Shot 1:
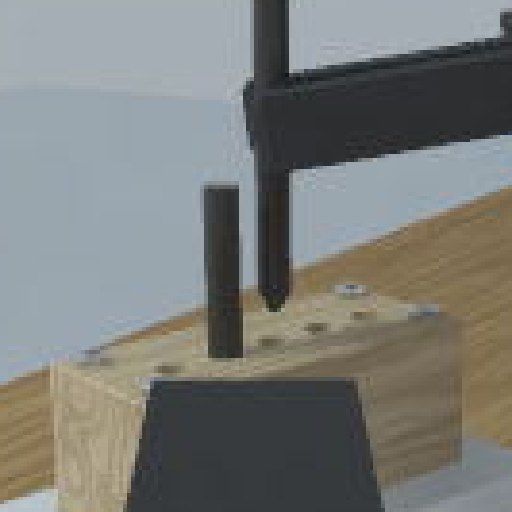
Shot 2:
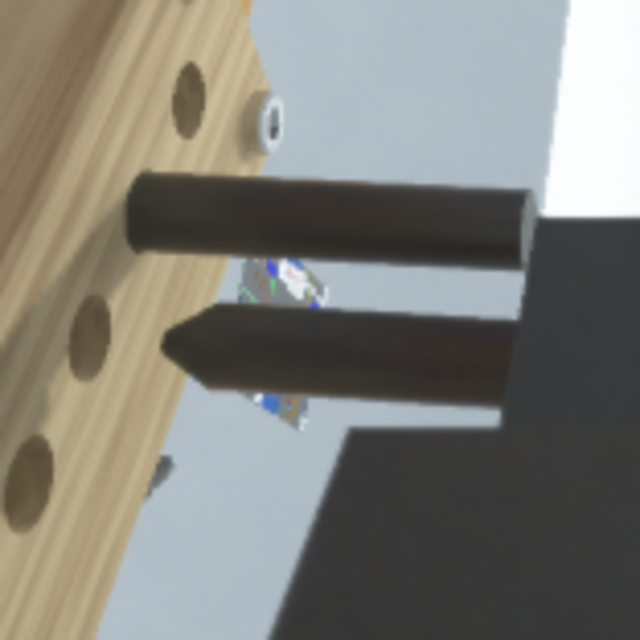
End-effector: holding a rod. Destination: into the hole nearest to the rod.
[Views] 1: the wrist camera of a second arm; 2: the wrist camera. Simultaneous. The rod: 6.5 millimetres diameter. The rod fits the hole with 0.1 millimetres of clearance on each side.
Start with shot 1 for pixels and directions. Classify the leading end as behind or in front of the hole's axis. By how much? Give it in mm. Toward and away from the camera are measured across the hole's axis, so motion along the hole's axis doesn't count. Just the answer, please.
0 mm

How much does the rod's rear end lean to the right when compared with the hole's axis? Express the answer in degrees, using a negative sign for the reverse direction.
0
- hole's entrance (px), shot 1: x=275, y=341
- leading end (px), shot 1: x=274, y=310
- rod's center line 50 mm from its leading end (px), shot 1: x=270, y=43
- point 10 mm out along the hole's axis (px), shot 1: x=273, y=290
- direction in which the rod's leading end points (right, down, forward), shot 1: [0.02, 0.97, 0.25]
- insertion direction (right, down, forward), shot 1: [0.03, 0.97, 0.25]
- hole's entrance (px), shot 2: x=90, y=338
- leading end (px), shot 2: x=166, y=342
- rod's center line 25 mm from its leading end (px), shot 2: x=492, y=363
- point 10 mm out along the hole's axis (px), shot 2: x=217, y=345
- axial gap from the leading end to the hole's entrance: 6 mm
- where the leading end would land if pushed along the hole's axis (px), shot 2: x=90, y=337
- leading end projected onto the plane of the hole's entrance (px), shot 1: x=275, y=341

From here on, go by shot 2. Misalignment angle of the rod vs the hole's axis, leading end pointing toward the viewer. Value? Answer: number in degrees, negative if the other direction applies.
0
